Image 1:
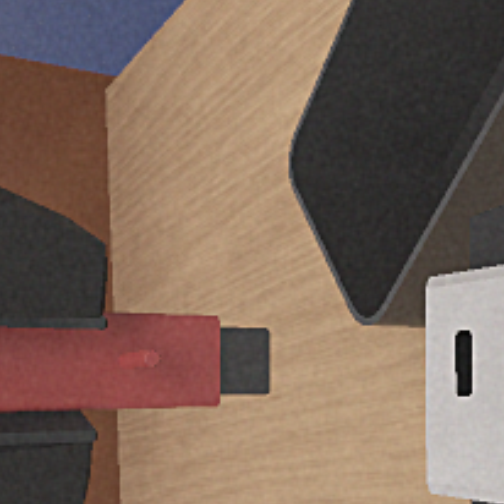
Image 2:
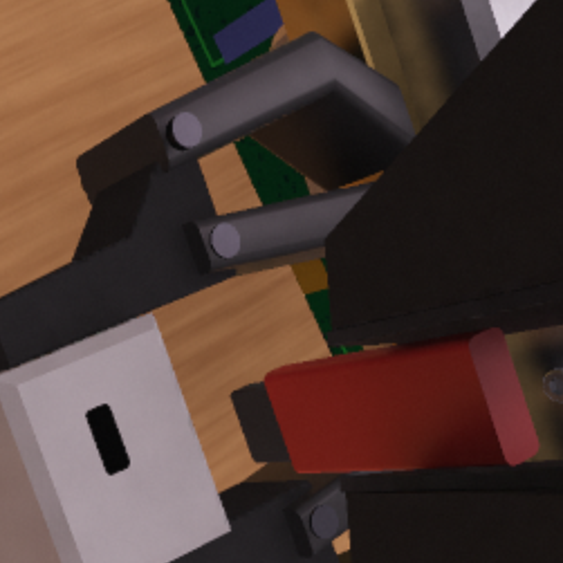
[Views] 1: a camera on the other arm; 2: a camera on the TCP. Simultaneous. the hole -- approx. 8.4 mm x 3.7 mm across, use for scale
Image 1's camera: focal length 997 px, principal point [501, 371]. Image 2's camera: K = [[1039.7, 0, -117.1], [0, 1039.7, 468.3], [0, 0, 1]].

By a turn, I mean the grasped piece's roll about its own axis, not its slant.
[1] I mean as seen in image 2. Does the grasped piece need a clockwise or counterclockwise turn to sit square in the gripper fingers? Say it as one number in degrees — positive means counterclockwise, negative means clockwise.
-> -17.6
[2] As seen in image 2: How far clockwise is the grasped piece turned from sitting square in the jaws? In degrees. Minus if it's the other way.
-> -17.6
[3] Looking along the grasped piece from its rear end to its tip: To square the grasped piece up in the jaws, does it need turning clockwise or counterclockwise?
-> clockwise
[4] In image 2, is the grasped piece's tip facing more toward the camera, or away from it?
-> away
